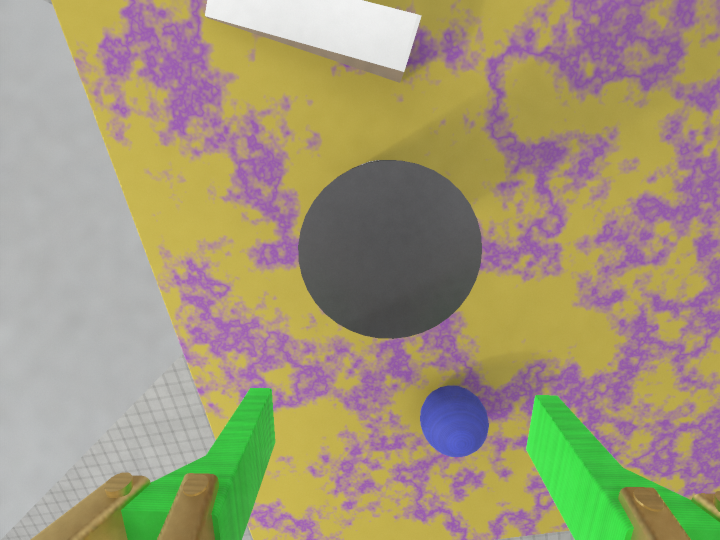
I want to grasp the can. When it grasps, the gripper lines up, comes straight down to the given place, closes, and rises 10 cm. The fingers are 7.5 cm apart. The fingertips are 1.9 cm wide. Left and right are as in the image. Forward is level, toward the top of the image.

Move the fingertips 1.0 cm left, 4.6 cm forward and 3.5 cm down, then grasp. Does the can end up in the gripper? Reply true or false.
true
